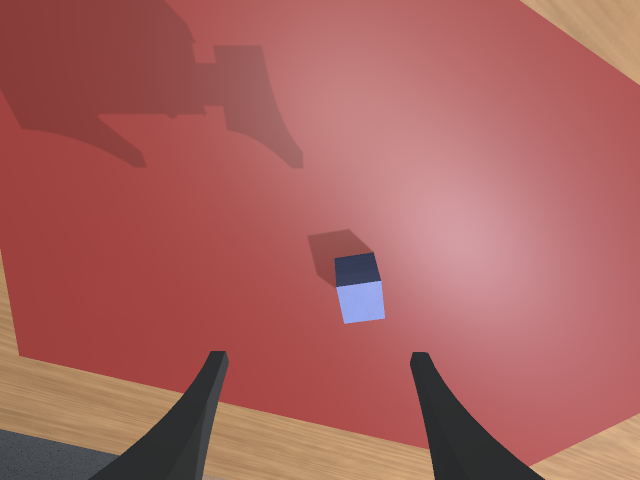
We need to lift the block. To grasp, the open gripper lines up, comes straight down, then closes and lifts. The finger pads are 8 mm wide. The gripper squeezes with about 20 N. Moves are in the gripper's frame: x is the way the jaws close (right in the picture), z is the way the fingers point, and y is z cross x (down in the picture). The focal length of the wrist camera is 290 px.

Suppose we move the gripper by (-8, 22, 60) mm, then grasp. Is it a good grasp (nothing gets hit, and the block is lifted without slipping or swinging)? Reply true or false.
false
